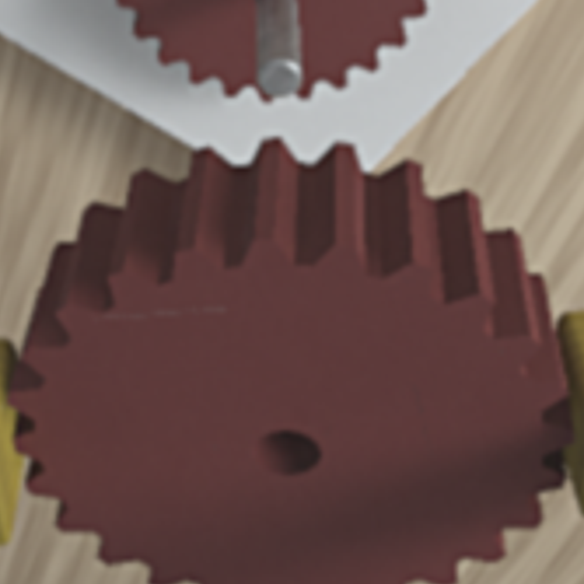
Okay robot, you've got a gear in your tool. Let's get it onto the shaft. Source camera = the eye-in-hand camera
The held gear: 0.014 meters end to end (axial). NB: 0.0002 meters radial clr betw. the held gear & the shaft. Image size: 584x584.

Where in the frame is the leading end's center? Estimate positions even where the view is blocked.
(291, 344)
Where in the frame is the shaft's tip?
(279, 80)
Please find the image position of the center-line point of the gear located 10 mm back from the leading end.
(288, 421)
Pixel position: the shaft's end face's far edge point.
(280, 99)
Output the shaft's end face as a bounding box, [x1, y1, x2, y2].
[257, 61, 301, 99]
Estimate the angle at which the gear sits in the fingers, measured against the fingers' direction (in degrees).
5.1°
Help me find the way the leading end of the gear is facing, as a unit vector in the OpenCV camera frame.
[0.05, -0.60, 0.80]
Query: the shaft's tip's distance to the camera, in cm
16.1 cm
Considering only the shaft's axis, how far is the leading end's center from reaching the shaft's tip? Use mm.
48 mm
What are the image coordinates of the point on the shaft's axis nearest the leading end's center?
(290, 334)
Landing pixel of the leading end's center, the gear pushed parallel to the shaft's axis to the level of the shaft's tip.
(280, 89)
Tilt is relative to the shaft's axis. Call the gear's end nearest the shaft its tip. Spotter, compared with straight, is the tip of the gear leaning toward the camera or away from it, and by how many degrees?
Toward the camera, 1.8°
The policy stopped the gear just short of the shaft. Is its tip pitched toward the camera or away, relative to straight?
Its tip is pitched toward the camera.
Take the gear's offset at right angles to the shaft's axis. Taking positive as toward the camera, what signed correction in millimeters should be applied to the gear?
+1 mm
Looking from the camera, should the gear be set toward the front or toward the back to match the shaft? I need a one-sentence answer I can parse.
It should be set toward the front.
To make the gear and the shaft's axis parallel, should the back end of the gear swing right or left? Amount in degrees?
right, 3.6°
